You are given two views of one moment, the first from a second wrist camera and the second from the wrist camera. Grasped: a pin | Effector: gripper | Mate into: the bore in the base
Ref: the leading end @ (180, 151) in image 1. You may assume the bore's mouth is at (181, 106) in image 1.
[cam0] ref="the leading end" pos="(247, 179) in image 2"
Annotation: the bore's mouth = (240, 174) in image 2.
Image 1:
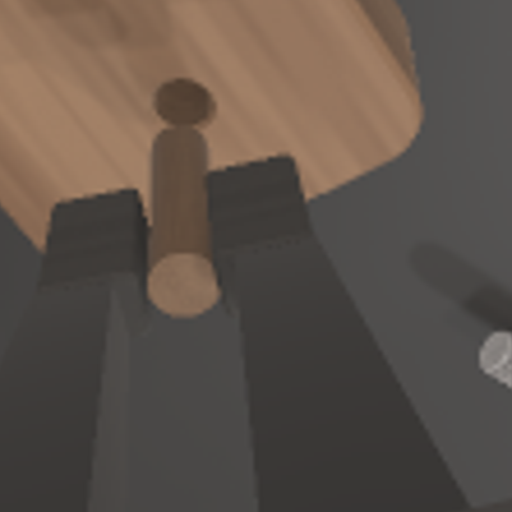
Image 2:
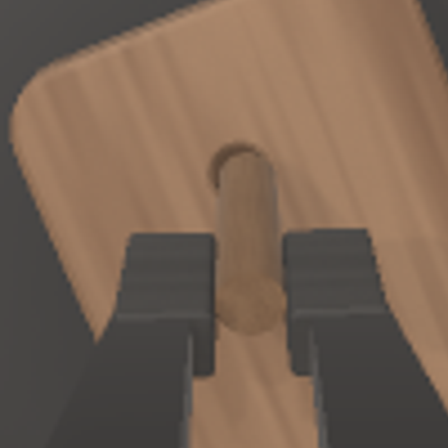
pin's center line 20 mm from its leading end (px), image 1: (182, 216)
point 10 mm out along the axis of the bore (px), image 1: (176, 148)
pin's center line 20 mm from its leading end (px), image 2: (248, 239)
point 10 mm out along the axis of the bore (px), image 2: (249, 185)
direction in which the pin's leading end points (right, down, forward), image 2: [-0.02, -0.18, 0.98]
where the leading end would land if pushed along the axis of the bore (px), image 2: (238, 169)
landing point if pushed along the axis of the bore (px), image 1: (184, 110)

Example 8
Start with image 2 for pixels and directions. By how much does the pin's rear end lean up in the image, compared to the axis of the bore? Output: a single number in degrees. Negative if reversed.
-12

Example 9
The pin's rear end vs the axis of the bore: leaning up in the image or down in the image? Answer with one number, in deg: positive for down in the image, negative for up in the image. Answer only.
12

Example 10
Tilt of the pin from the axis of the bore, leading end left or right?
right

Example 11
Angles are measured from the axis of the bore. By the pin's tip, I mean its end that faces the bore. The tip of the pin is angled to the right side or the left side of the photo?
It is angled to the right side.

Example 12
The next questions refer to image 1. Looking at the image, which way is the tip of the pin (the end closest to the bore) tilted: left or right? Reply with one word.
left
